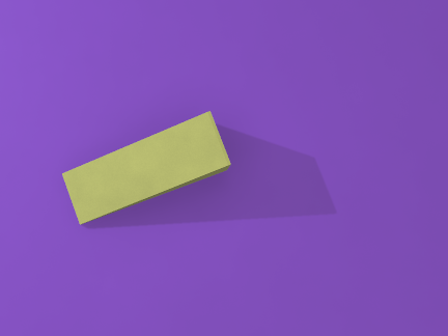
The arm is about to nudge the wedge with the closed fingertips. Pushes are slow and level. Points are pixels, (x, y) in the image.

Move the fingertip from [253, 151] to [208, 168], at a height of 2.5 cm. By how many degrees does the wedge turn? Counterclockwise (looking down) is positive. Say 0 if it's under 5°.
-9
